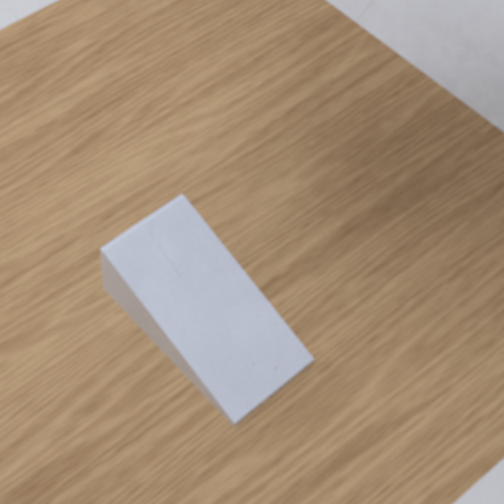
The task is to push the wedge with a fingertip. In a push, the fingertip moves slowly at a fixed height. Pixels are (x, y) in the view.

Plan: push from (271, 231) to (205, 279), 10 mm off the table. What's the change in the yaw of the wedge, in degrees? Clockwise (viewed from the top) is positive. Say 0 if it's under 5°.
0
